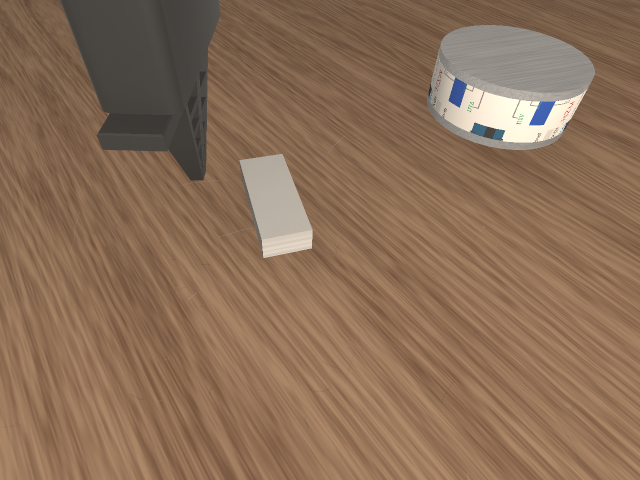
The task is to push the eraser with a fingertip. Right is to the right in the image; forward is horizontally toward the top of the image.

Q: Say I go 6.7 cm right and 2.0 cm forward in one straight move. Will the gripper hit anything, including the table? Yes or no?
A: Yes
